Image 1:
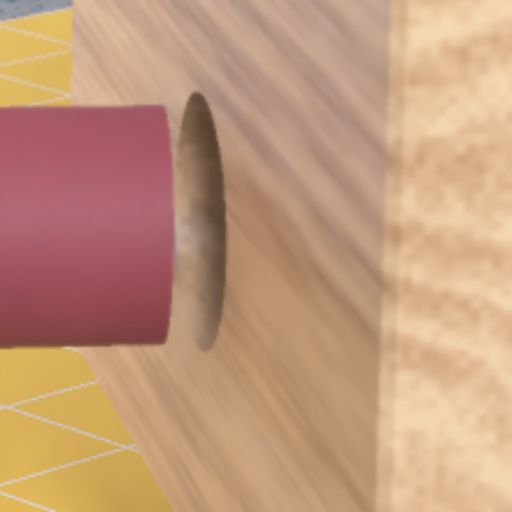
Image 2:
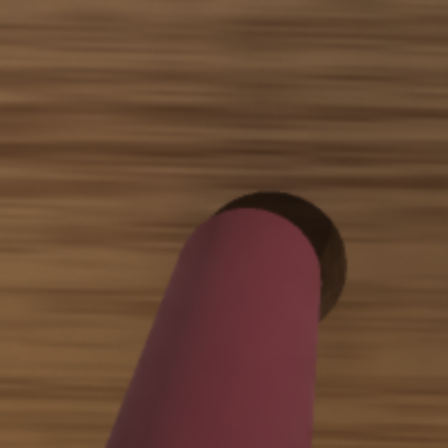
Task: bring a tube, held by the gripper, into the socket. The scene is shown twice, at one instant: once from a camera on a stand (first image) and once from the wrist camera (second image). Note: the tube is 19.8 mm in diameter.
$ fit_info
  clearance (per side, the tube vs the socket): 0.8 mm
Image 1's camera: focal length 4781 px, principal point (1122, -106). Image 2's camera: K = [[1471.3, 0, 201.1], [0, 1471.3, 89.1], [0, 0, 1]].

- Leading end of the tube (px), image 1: (162, 224)
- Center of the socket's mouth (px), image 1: (200, 221)
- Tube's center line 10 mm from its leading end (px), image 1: (38, 226)
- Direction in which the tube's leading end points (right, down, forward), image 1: [0.96, 0.00, 0.28]
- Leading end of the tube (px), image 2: (248, 278)
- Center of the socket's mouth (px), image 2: (269, 266)
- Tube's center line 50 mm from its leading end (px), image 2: (215, 427)
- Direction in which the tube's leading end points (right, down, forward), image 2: [0.10, -0.18, 0.98]
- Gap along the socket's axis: 2.5 mm
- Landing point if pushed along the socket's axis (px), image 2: (247, 272)
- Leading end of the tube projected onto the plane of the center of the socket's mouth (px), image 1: (193, 223)
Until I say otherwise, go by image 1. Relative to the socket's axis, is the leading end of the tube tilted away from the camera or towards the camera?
Towards
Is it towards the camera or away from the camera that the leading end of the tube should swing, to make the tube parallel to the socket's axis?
Away
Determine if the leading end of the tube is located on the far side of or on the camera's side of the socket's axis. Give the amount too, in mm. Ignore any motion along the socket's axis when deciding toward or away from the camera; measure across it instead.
Far side, 3.1 mm
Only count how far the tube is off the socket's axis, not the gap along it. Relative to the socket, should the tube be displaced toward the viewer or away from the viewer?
Toward the viewer
